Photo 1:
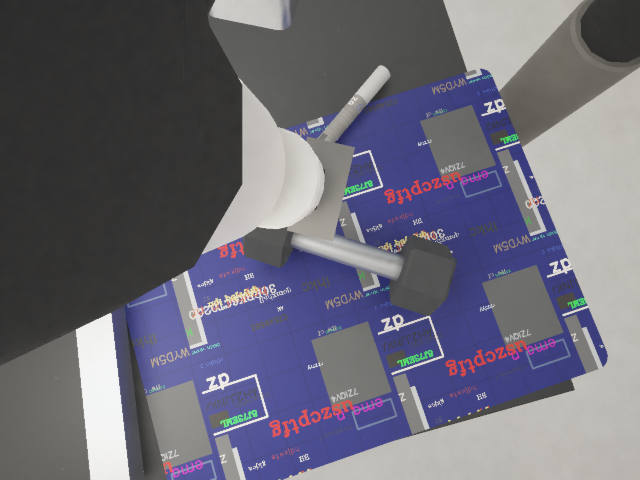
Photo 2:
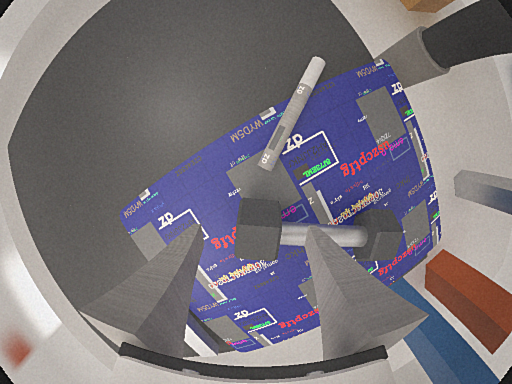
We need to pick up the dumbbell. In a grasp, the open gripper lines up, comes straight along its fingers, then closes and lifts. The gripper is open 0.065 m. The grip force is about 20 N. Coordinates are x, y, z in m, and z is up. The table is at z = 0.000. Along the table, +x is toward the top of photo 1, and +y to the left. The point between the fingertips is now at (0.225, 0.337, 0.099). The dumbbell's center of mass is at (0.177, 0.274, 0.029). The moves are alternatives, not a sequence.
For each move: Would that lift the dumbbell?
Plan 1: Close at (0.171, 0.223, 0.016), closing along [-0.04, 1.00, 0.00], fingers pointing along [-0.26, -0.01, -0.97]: No.
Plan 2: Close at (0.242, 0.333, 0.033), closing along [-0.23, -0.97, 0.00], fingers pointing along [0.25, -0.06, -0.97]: No.
